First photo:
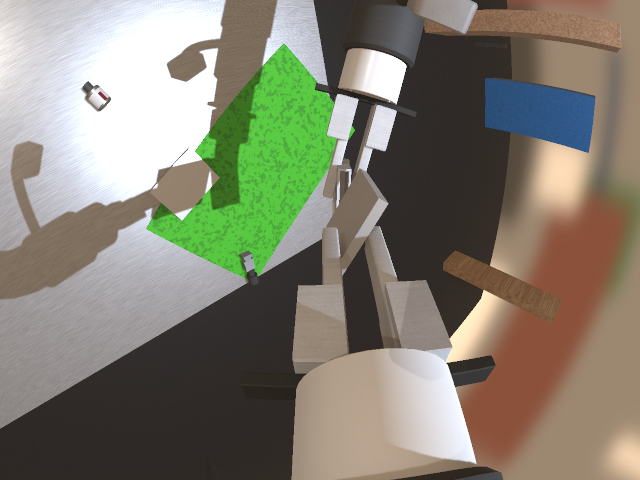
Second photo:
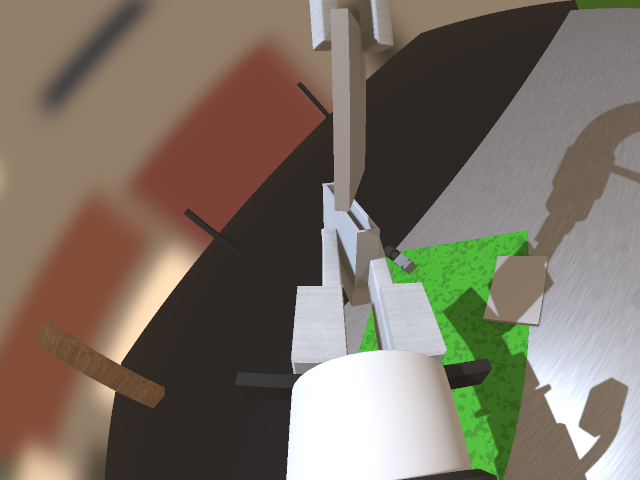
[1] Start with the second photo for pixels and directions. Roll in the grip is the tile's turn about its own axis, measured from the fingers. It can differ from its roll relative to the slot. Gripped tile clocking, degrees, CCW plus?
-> -30°
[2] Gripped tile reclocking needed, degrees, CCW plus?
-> +30°
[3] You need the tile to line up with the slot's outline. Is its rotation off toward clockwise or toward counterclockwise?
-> It's off toward clockwise.
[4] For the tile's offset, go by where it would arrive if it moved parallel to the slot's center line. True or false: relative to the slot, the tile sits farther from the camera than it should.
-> False
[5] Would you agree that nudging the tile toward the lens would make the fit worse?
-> Yes
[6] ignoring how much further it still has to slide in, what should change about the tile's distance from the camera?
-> make it farther
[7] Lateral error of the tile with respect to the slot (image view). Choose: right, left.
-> Right
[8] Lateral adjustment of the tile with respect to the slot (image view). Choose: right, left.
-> Left
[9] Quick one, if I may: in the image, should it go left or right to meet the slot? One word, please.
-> left
